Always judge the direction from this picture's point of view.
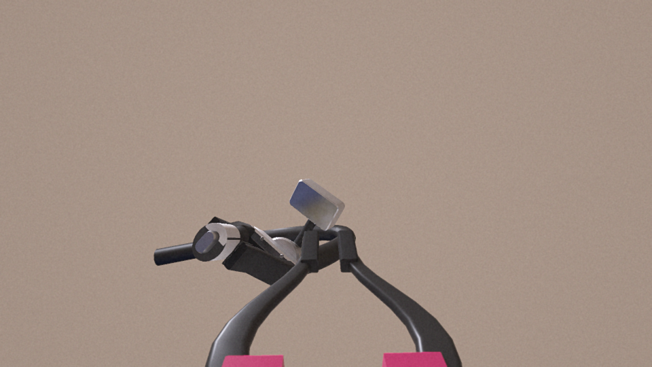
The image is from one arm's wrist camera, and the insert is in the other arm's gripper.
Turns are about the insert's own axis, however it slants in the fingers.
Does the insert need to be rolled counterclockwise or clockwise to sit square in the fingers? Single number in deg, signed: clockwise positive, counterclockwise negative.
-5
